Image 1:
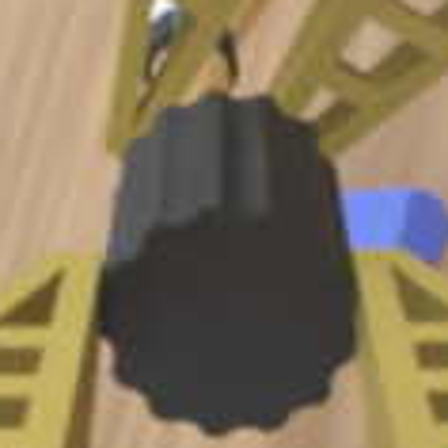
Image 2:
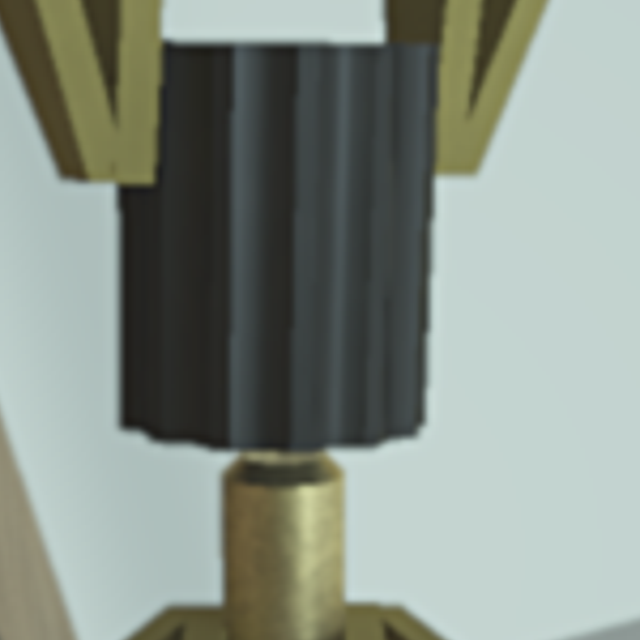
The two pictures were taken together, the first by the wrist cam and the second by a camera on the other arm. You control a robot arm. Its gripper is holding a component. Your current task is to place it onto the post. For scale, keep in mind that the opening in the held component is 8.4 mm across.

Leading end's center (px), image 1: x=227, y=194
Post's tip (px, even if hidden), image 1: x=196, y=212
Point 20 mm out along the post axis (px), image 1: x=201, y=327
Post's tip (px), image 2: x=282, y=453
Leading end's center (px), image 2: x=271, y=423
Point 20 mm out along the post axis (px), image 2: x=280, y=128
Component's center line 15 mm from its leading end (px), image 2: x=275, y=171
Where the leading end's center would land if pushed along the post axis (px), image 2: x=271, y=467
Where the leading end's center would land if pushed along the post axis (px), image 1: x=226, y=180
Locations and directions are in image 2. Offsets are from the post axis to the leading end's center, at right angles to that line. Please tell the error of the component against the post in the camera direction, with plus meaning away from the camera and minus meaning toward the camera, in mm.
-3.9 mm
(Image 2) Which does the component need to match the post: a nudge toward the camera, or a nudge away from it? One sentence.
It needs a nudge away from the camera.
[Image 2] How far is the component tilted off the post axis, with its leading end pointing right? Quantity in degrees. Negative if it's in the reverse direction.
-1
